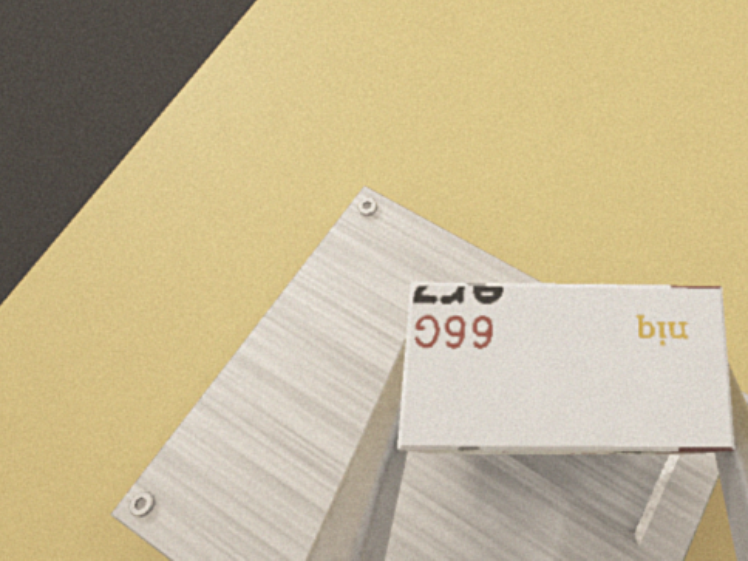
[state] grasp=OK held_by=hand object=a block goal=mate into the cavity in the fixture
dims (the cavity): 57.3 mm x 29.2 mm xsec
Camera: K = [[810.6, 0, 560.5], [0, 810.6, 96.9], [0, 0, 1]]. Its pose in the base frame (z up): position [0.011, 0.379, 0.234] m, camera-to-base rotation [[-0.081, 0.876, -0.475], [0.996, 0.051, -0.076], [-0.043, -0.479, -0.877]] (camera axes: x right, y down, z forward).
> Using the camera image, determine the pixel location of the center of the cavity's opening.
(557, 410)
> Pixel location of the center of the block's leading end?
(555, 389)
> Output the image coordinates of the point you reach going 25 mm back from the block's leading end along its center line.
(560, 378)
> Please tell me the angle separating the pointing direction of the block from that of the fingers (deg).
44.9°
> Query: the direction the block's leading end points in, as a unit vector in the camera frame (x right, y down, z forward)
[-0.05, 0.41, 0.91]
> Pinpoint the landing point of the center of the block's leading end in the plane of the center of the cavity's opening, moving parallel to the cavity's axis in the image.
(556, 411)
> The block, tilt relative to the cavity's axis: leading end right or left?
Left
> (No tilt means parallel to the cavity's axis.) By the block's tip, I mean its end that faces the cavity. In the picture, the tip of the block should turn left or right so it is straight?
right
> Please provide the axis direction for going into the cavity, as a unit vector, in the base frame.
[0.08, -0.04, -1.00]
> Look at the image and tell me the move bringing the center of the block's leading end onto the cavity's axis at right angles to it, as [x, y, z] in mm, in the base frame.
[0.0, 0.4, 0.0]
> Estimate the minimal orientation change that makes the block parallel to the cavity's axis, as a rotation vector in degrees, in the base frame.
[3, -8, 1]
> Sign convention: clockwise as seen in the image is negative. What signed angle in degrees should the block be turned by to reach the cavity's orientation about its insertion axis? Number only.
-29.3
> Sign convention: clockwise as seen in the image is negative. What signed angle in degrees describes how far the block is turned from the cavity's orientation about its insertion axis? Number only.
29.3
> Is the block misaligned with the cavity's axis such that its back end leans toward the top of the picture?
No
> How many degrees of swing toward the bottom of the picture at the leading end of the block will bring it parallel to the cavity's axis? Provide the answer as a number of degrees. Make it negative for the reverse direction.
8.5
